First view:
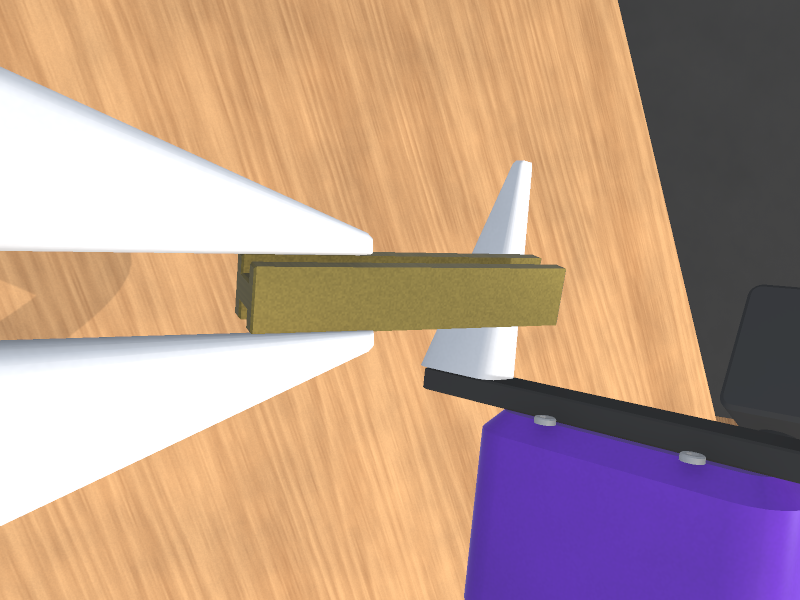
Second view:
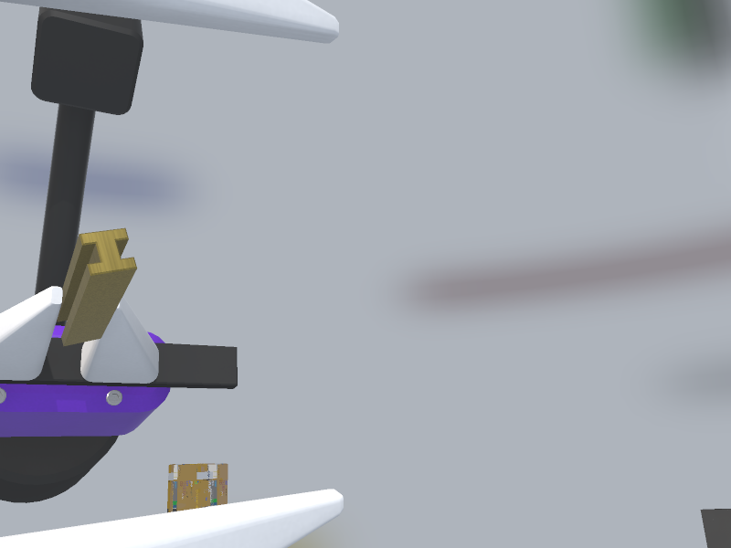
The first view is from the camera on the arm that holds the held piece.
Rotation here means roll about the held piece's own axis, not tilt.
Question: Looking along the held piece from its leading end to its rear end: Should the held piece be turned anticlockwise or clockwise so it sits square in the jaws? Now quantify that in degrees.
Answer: clockwise, 16°
